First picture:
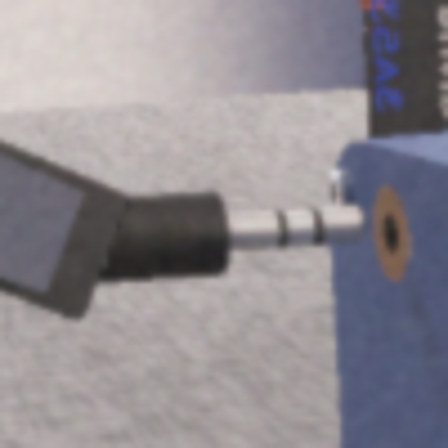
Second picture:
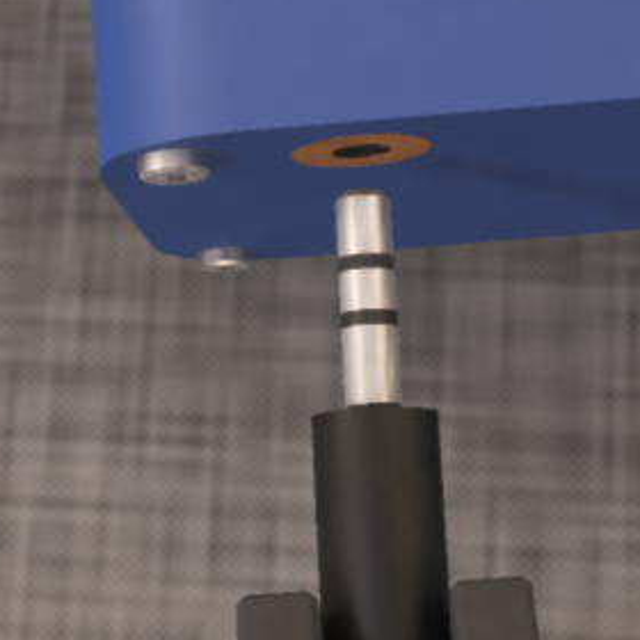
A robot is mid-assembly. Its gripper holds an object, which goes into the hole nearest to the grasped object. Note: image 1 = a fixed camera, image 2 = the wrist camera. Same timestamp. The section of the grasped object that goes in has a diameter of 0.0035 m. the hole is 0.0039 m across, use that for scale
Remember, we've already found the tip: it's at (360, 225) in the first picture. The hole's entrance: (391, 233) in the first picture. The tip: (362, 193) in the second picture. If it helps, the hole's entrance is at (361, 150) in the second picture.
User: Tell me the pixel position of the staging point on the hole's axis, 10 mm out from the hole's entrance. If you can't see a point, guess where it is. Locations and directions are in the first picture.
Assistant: (292, 243)

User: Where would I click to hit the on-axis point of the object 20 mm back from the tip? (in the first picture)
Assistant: (155, 237)

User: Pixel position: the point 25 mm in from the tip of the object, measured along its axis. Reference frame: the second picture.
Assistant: (384, 597)

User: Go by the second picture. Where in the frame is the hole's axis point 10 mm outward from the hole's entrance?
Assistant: (373, 304)

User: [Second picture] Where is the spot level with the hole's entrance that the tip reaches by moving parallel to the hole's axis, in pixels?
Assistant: (358, 147)

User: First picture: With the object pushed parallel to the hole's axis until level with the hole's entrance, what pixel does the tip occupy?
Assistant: (390, 222)

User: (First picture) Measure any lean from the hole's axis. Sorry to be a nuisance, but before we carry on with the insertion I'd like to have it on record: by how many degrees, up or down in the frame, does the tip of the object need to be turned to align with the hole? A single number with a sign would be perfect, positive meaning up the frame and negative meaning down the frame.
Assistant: +2°

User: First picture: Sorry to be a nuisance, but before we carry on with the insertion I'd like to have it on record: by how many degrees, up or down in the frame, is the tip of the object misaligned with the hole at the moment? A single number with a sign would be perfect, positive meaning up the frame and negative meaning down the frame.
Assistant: -2°

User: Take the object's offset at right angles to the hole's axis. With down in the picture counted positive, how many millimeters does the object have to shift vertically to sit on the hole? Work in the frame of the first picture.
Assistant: 1.1 mm

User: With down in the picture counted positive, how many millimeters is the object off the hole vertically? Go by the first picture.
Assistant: -1.1 mm

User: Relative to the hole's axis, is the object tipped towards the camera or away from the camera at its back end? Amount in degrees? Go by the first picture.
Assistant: away, 1°

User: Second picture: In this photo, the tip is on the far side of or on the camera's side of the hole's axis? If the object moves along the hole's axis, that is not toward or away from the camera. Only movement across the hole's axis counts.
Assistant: camera's side

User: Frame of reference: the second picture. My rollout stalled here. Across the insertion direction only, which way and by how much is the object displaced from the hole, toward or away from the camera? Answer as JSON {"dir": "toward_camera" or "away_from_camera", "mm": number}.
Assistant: {"dir": "toward_camera", "mm": 1.1}

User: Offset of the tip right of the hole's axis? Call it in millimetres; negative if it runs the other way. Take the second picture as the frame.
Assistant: -0.2
